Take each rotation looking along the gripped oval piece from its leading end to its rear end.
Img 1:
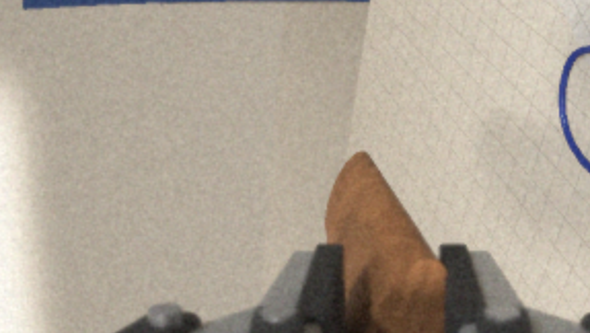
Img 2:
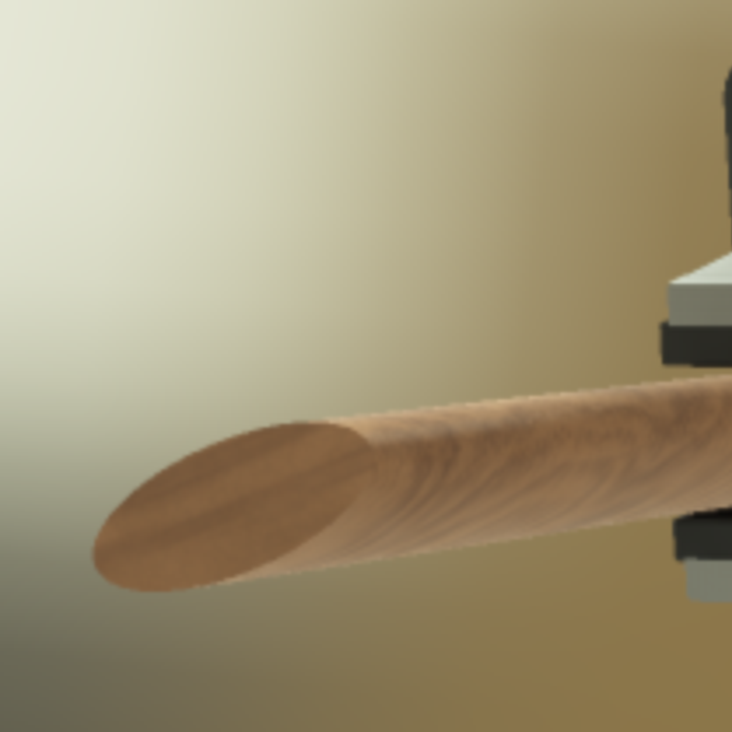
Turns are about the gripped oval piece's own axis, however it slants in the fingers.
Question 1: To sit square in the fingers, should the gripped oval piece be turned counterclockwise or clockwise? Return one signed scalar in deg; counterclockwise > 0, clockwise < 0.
-20
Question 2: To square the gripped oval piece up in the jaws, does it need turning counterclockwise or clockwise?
Clockwise
